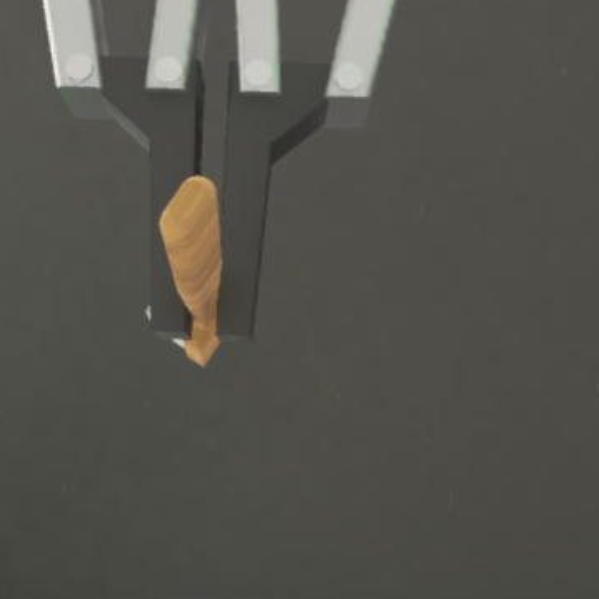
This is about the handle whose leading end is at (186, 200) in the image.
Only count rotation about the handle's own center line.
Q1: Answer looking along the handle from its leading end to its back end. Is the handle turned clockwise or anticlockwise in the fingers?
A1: Clockwise
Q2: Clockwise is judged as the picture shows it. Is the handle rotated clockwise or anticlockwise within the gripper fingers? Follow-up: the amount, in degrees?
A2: Clockwise, 30°
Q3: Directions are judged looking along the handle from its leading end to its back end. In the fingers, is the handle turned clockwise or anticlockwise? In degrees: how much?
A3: Clockwise, 30°
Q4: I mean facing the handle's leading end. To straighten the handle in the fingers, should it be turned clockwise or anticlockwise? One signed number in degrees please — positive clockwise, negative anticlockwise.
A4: -30
